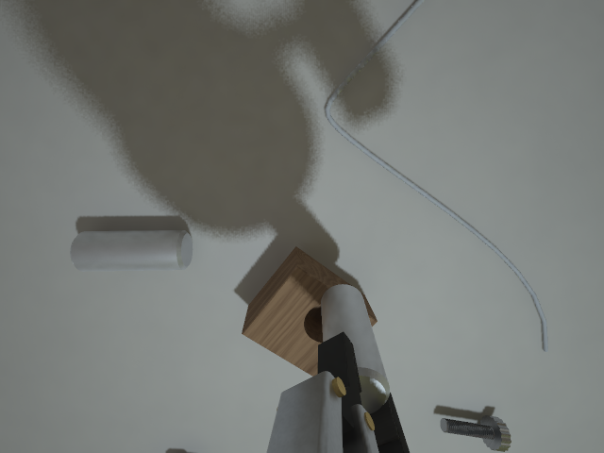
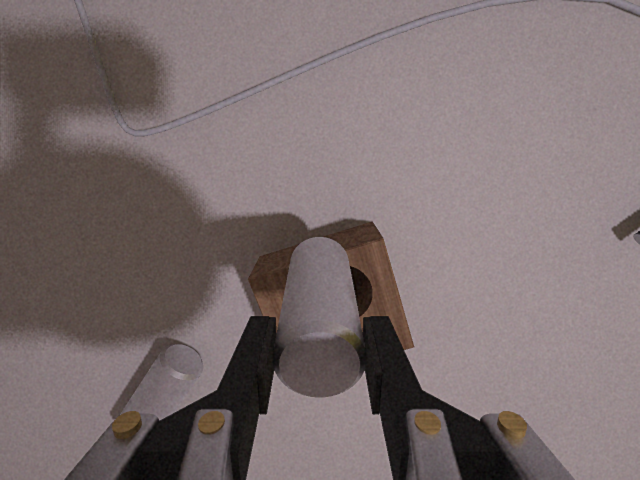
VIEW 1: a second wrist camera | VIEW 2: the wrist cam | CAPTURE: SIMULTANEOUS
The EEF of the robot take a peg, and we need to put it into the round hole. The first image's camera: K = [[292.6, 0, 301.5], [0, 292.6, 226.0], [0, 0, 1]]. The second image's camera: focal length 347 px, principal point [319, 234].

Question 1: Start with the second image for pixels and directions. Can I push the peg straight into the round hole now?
No. Swing the peg's tail end 5° toward the viewer, pivoting on its tip. Move the peg 8 mm to the right and 17 mm away from the viewer. Then push it straight in.
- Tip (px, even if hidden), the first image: [341, 300]
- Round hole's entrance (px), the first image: [326, 323]
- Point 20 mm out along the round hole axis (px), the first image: [331, 345]
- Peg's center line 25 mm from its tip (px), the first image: [346, 329]
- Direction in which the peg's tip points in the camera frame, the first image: [0.03, -0.34, 0.94]
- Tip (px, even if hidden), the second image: [319, 262]
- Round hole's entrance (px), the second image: [341, 294]
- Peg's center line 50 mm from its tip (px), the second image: [319, 333]
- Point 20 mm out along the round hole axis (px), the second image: [344, 316]
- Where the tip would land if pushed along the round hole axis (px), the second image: [319, 259]
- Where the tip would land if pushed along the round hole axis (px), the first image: [340, 298]

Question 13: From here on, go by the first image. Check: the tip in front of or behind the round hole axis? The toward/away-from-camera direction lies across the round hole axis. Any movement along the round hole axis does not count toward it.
In front
